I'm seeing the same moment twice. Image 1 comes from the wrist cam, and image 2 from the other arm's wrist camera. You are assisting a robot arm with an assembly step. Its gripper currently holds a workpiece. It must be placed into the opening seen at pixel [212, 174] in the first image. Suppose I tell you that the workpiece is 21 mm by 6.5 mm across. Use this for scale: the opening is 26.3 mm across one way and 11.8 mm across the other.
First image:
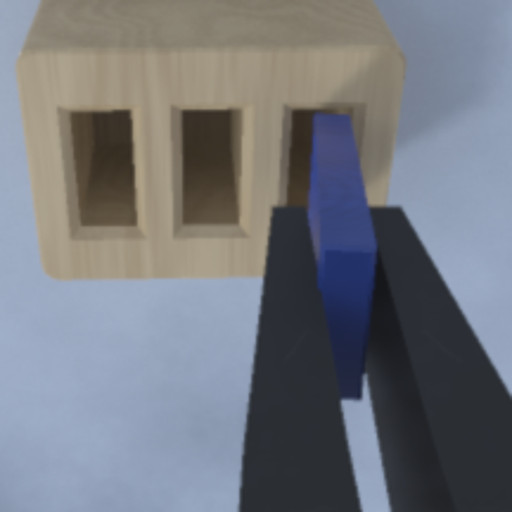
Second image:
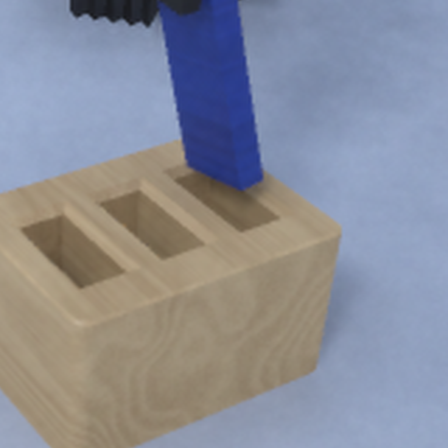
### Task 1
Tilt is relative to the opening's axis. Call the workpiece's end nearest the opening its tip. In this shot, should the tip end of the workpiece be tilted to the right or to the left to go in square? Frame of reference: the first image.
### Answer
It should be tilted to the left.

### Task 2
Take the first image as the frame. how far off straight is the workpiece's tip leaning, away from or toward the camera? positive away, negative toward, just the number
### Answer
+14°

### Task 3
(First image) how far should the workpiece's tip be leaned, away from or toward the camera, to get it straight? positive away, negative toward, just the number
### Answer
-14°

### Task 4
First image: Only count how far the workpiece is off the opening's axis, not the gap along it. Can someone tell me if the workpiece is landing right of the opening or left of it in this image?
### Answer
It's landing right of it.

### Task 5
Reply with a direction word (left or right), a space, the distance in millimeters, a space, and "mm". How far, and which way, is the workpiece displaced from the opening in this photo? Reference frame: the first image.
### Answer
right 22.5 mm
